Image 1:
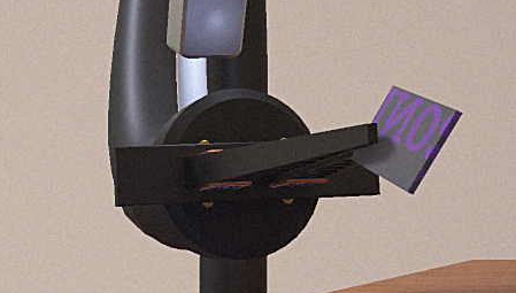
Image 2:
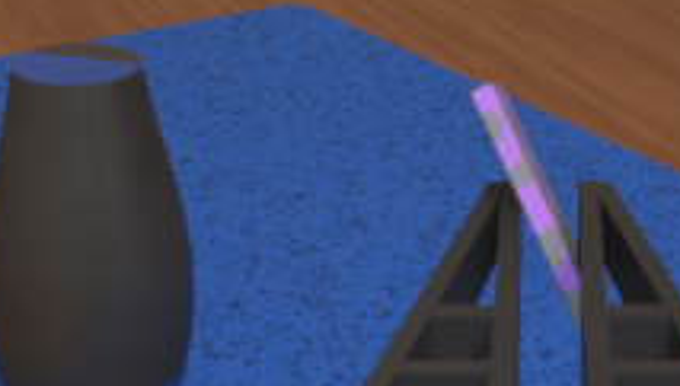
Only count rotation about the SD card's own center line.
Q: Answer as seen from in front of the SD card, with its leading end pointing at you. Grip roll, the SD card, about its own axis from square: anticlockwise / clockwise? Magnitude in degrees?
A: 24.6 degrees clockwise

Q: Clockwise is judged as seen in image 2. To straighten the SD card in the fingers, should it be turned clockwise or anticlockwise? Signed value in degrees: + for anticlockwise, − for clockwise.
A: -24.6

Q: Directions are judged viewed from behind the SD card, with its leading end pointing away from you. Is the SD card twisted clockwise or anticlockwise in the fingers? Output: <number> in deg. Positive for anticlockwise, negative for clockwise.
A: 24.6
